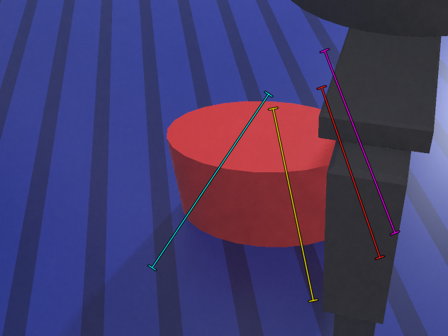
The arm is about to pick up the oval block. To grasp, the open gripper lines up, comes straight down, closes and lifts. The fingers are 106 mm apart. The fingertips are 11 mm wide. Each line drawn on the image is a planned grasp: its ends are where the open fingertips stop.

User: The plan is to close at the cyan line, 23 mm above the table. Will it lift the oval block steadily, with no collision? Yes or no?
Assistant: Yes
